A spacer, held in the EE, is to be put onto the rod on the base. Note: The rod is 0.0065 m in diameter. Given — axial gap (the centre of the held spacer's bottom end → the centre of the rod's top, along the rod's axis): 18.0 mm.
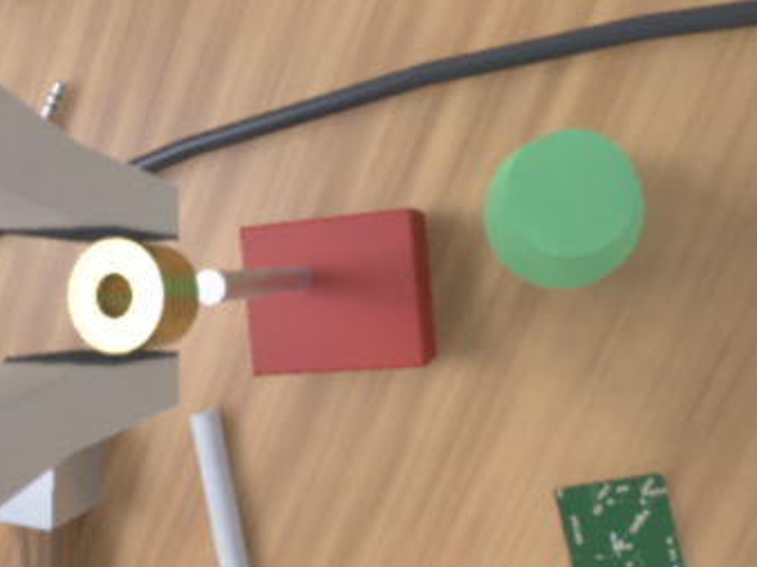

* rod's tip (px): [209, 287]
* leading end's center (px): [157, 296]
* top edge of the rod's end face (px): [207, 271]
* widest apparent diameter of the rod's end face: 33 px
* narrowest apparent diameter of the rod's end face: 30 px
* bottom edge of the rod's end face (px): [211, 303]
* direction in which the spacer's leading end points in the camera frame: [0.35, 0.00, 0.94]
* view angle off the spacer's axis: 37°
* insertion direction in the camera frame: [0.25, -0.06, 0.97]
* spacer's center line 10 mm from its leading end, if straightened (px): [124, 299]
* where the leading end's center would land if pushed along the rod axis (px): [206, 290]

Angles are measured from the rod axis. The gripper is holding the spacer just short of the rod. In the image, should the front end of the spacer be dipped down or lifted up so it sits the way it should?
up

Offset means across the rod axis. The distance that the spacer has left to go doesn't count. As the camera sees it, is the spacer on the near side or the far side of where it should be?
the far side

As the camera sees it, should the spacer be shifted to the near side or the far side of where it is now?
the near side

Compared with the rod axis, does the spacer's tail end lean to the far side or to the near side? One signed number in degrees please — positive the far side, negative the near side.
+5

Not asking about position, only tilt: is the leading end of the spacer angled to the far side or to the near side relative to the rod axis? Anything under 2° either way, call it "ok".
near side

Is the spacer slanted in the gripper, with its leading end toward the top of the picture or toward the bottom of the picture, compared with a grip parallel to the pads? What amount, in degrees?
0°
